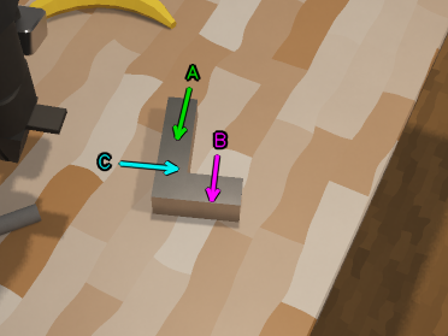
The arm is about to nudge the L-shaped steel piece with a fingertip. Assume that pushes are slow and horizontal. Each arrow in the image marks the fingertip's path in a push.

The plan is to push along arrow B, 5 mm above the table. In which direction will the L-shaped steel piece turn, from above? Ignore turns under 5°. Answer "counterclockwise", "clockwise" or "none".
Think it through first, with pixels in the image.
The push goes from (217, 156) to (211, 199).
In the image, it goes mostly down.
The center of mass is at (187, 167). Projected to the push's height, it's at (187, 173).
The push's line passes right of the center of mass.
Pushing down, right of the center of mass, turns it clockwise.
Answer: clockwise
